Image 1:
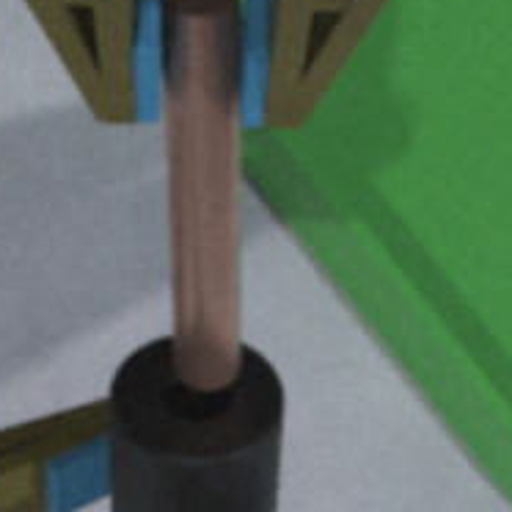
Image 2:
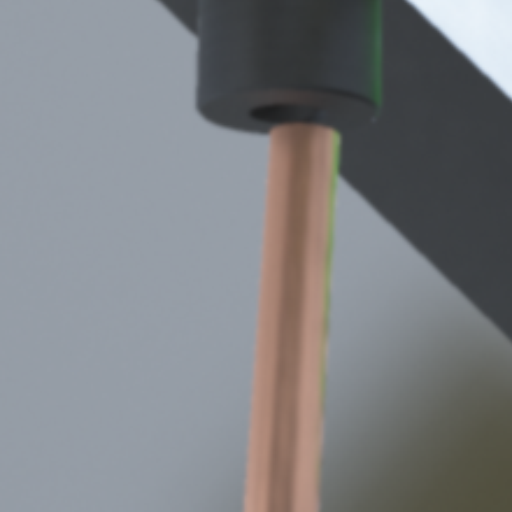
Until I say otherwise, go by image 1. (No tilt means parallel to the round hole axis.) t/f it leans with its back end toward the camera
true

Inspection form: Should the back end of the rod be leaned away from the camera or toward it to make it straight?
The back end should be leaned 4.5° away from the camera.

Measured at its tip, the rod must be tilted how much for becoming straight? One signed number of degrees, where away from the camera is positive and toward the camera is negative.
-4.5°

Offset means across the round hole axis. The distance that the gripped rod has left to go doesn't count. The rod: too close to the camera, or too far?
Too far

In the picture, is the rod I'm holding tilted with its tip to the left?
No

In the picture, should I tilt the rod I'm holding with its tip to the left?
Yes

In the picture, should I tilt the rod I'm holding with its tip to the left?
Yes

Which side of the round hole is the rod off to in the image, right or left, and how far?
Right, 0.9 mm

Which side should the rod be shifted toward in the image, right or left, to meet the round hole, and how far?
Left, 0.9 mm

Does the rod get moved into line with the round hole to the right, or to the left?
left
